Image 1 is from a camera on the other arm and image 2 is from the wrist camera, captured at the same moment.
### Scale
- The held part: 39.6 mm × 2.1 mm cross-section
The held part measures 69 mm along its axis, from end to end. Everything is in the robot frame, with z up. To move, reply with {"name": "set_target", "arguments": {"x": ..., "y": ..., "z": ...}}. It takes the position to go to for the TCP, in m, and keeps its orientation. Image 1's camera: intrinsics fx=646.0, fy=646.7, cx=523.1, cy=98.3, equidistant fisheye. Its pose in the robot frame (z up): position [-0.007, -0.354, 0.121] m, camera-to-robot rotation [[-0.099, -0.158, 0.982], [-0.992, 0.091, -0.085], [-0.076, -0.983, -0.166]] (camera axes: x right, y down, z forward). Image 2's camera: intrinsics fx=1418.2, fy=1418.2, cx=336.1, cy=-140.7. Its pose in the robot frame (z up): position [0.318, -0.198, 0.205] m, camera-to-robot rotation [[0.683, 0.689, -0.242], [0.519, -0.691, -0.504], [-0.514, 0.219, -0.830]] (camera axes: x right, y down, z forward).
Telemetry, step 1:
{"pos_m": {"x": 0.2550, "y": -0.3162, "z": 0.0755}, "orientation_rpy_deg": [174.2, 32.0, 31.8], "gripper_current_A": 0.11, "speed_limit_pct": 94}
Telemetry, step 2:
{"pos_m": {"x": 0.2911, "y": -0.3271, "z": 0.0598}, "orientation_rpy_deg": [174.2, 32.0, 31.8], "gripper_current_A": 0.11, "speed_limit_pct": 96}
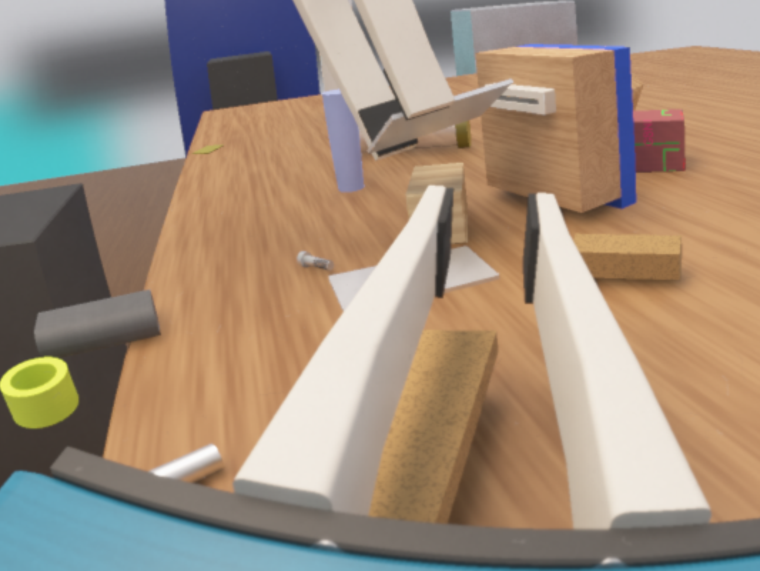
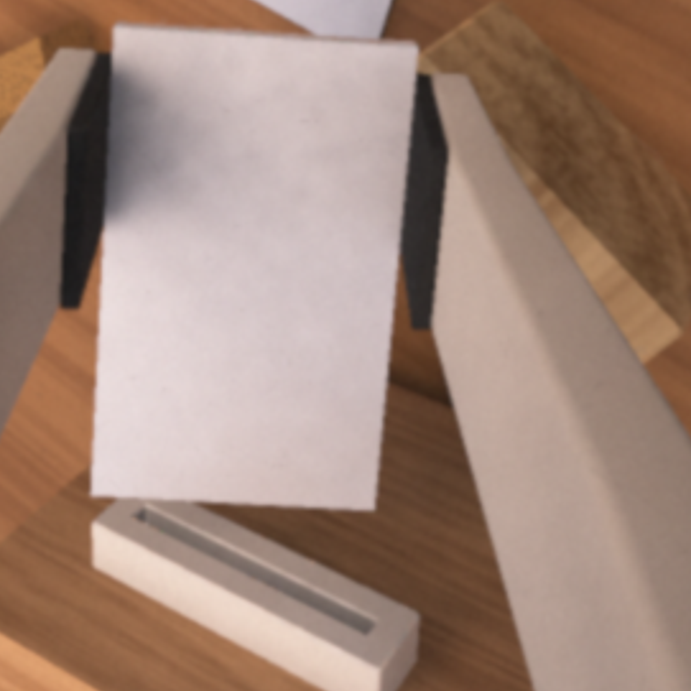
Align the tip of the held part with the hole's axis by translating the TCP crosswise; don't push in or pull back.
{"name": "set_target", "arguments": {"x": 0.2922, "y": -0.3264, "z": 0.0571}}

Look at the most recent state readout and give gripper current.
0.11 A

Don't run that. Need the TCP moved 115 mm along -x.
{"name": "set_target", "arguments": {"x": 0.1761, "y": -0.3271, "z": 0.0598}}

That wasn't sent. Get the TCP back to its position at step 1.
{"name": "set_target", "arguments": {"x": 0.2550, "y": -0.3162, "z": 0.0755}}
